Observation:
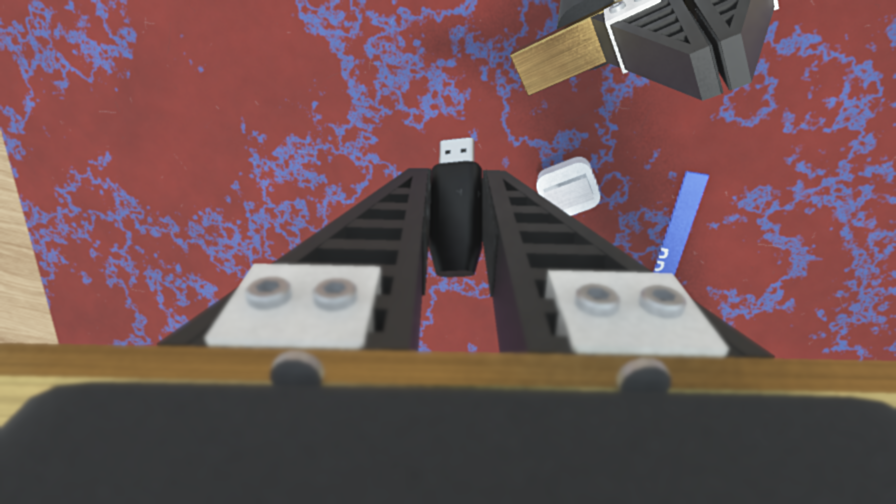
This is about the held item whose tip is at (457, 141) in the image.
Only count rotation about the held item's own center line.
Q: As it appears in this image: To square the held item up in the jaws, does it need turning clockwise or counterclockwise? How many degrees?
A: clockwise, 15 degrees
